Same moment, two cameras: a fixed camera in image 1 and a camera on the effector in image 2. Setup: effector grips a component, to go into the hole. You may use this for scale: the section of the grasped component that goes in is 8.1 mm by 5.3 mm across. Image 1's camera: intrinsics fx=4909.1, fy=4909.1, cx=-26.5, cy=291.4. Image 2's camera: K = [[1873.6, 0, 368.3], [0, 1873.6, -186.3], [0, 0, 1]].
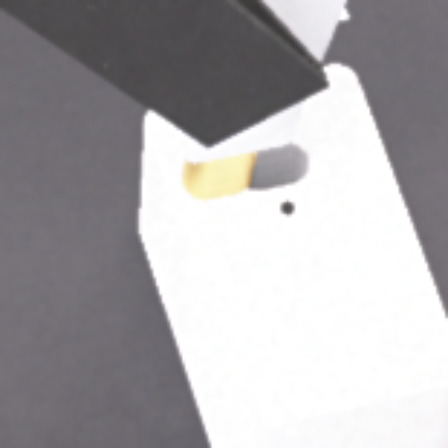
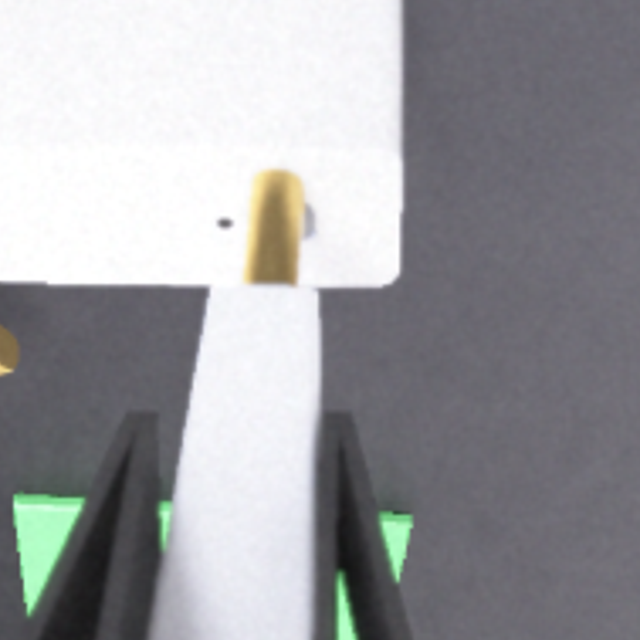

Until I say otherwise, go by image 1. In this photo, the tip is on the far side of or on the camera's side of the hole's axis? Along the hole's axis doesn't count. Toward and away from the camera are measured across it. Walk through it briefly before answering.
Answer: Image 1: tip at [215, 180], hole at [272, 165]
Image 2: tip at [277, 188], hole at [285, 222]
Let g be the gap along the axis, d the offset away from image 1's camera, and s the offset to the right in image 1
s ≈ -6.2 mm
In image 1 it looks -2.3 mm out along the axis: 0.54 g + 0.84 d + 0.01 s = -2.3
In image 2 it looks -3.2 mm out along the axis: 0.85 g + 0.16 d + 0.5 s = -3.2
Solving: g = 0.4 mm, d = -2.9 mm
Answer: Camera's side
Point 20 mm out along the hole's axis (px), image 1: [281, 67]
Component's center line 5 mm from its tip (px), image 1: [220, 156]
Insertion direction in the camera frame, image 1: [0.00, 0.51, 0.86]
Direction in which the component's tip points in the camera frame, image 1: [-0.06, 0.50, 0.86]
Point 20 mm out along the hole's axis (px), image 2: [275, 410]
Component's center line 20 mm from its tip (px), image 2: [260, 384]
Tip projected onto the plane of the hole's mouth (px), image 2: [277, 184]
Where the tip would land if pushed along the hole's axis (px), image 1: [215, 182]
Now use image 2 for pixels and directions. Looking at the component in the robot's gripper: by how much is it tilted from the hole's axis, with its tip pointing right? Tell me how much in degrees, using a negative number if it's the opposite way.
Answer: 1
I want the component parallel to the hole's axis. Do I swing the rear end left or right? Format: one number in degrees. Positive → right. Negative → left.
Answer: 1
